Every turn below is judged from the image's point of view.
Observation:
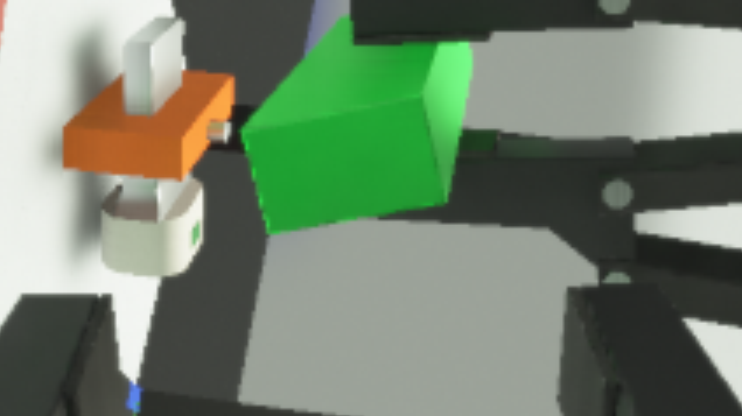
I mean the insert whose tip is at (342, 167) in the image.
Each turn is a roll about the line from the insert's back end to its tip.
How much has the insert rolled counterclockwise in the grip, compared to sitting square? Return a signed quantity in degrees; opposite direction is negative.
+9
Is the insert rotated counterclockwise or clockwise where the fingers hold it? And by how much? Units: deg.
9° counterclockwise
